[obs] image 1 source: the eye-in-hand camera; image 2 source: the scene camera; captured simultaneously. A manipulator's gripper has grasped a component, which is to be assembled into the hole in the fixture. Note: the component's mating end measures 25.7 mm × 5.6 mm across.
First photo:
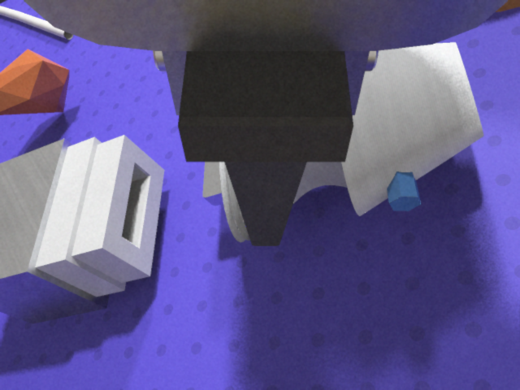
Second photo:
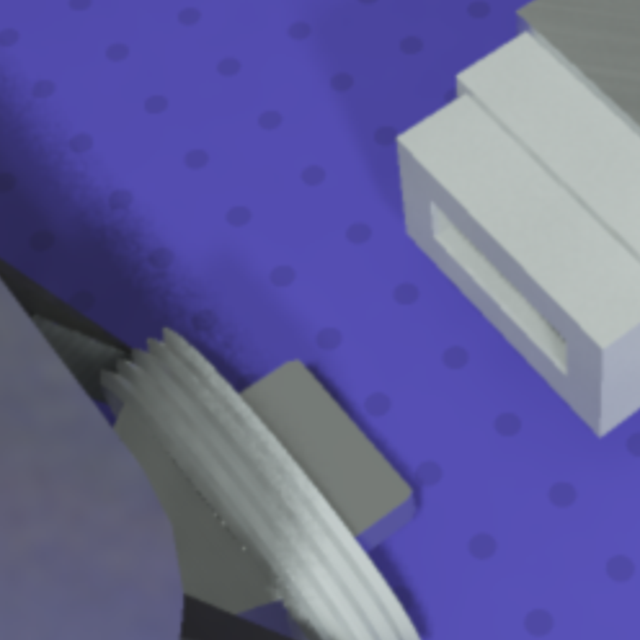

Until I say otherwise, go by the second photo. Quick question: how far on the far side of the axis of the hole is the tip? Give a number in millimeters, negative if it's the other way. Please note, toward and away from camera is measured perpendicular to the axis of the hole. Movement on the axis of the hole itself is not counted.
-2.5

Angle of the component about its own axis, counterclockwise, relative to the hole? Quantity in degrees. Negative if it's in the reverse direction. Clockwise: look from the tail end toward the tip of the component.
1.2

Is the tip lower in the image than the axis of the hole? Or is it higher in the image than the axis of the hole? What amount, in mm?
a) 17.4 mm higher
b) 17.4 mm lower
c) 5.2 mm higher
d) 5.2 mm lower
d

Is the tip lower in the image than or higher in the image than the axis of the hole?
lower

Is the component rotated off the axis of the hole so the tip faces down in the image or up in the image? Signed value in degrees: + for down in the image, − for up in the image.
0.0

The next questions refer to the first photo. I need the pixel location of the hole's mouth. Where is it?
(137, 204)

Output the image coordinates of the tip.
(209, 168)

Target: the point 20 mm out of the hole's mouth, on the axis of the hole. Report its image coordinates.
(187, 189)

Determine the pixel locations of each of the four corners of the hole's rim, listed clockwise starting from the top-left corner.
(135, 164), (149, 176), (138, 246), (122, 236)

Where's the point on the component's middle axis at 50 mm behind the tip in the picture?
(360, 120)

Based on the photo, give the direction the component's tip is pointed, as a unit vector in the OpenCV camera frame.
[-0.89, 0.25, 0.37]

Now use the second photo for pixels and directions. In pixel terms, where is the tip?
(356, 434)

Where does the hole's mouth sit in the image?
(497, 287)

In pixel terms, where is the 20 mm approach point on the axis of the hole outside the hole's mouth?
(377, 369)

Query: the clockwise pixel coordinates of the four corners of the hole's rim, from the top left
(432, 204), (564, 340), (564, 371), (435, 237)

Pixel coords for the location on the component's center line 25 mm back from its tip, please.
(190, 550)

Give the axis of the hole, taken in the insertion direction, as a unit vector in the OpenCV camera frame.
[0.78, -0.50, 0.38]

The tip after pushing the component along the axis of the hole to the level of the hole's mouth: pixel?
(524, 315)

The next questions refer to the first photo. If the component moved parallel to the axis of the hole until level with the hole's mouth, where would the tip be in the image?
(139, 189)
